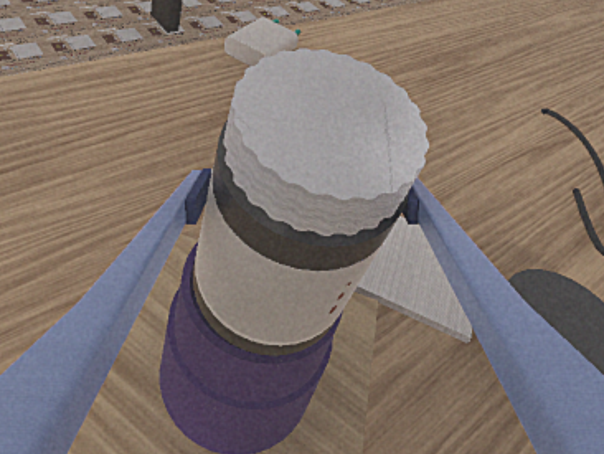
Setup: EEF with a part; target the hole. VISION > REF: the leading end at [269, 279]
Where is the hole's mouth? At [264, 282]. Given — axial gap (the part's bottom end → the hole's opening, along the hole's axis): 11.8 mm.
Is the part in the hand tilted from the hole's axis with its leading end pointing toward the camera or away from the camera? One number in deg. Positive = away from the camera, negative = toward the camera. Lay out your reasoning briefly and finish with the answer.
If it were straight, the part would be seen about 37° from end-on
It's seen about 29° from end-on
Its top leans 37 - 29 = 8° toward the camera, so its leading end points away from the camera
Answer: +8
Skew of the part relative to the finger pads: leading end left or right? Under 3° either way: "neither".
Left
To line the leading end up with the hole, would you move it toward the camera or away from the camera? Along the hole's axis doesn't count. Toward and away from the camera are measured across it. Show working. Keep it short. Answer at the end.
Leading end at [269, 279], hole at [264, 282]
Gap along the axis ≈ 11.8 mm
Pushed straight in, it lands at [261, 303]
Its miss has a component of 21.0 px toward the camera
Scale that way ≈ 2.87 px/mm
Offset = 21.0 / 2.87 = 7.3 mm
Answer: Away
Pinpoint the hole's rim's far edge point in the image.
[281, 228]
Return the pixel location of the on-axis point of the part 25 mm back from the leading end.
[287, 232]
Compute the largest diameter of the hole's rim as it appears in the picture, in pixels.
149 px
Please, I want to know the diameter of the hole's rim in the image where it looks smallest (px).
127 px
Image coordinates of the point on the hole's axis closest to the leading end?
[272, 258]
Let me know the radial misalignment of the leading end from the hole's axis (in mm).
7.4 mm
